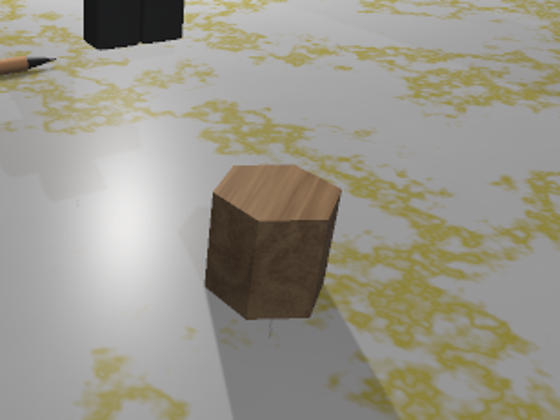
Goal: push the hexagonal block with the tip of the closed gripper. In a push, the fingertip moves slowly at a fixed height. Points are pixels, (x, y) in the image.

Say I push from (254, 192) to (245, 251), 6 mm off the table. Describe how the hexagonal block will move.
It slides, and turns counterclockwise by about 25° (seen from above).
